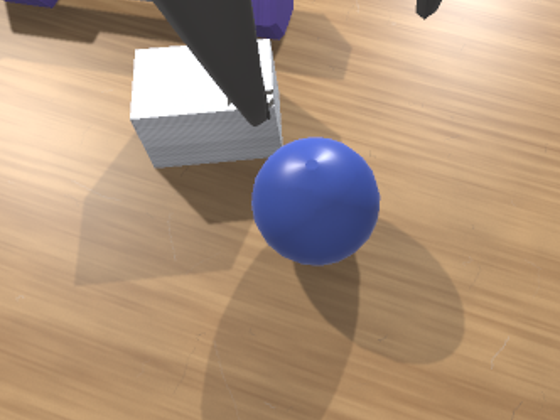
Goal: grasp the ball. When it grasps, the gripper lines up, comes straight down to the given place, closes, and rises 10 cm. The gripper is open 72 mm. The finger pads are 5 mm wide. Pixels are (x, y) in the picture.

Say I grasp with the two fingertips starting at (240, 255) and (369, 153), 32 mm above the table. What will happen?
It's held firmly, and lifts cleanly.
